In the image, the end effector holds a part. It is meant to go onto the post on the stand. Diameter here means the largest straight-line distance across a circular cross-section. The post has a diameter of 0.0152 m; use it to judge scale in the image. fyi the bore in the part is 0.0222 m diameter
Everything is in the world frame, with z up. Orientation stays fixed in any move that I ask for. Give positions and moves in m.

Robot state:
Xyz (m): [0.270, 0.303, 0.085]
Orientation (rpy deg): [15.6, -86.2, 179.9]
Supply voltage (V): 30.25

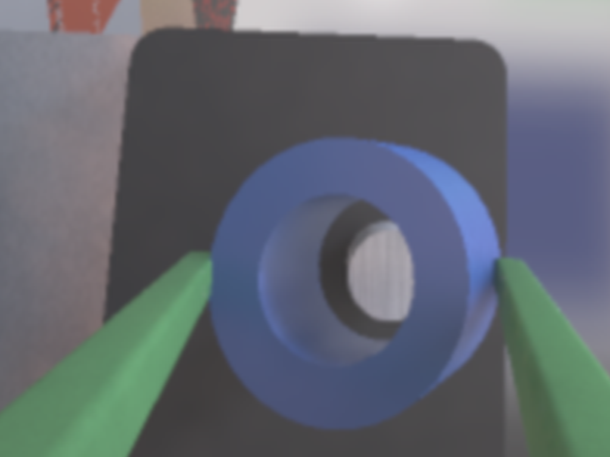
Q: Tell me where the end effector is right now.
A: [0.270, 0.303, 0.085]

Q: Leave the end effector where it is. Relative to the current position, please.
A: [0.000, 0.000, 0.000]
